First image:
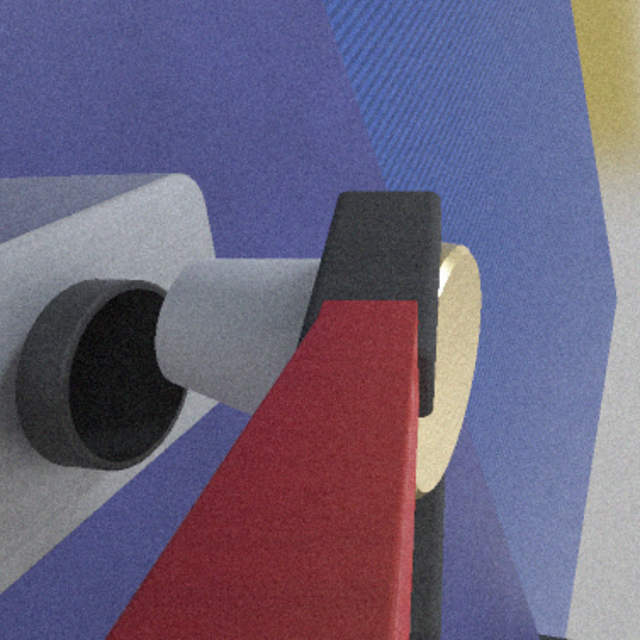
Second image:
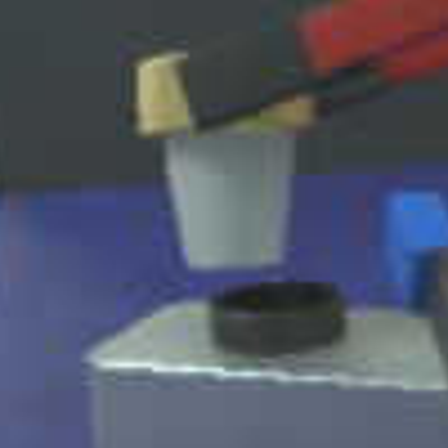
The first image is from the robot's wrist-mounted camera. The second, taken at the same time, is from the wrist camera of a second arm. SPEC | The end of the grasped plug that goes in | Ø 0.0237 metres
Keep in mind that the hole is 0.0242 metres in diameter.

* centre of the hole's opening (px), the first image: (134, 373)
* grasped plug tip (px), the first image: (193, 320)
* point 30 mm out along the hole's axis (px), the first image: (319, 385)
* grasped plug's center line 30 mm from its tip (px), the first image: (389, 358)
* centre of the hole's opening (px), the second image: (275, 296)
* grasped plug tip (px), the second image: (235, 264)
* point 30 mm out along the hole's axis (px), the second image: (263, 143)
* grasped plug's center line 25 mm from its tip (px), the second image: (228, 132)
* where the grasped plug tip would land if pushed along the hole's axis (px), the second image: (238, 304)
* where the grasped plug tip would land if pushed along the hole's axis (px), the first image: (149, 319)

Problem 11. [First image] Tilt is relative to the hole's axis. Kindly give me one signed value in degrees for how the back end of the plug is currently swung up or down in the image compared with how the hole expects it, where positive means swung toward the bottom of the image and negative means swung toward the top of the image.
+7°

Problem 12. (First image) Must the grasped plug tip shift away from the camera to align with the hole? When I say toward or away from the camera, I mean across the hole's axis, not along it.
no

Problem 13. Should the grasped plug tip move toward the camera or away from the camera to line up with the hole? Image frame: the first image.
toward

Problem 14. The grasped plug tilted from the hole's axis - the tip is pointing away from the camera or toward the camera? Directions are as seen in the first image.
toward

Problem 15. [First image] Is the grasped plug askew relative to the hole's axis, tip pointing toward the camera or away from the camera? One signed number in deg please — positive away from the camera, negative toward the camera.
-7
